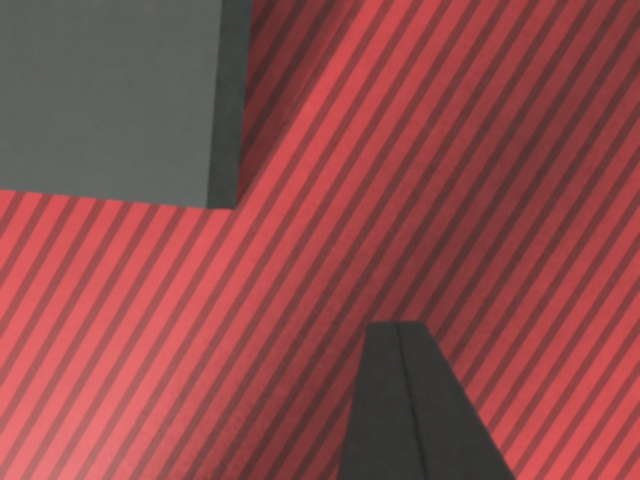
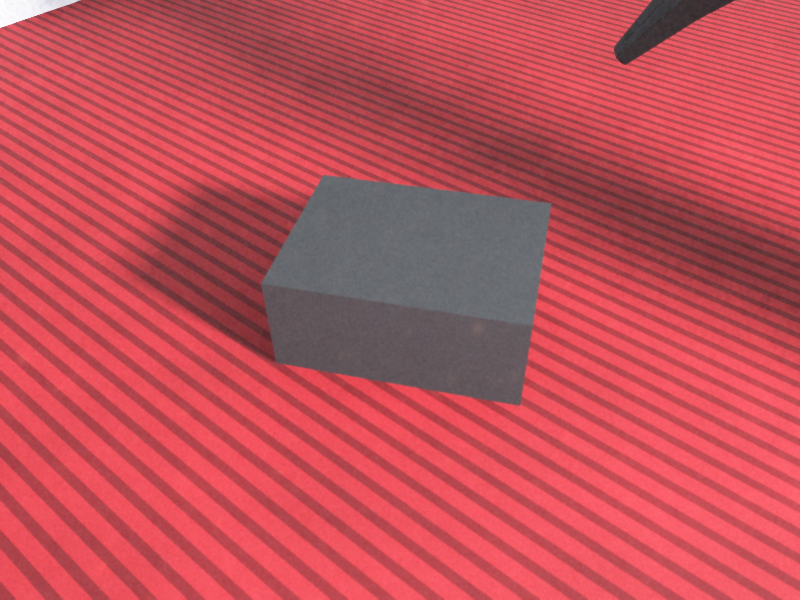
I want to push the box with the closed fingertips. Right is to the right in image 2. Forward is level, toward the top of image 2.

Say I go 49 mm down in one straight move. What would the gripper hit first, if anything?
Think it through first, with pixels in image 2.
Path of the gripper's tip: (618, 56) to (601, 142)
Height above the table: 105 mm to 56 mm
Nothing is in the way.
Answer: Nothing
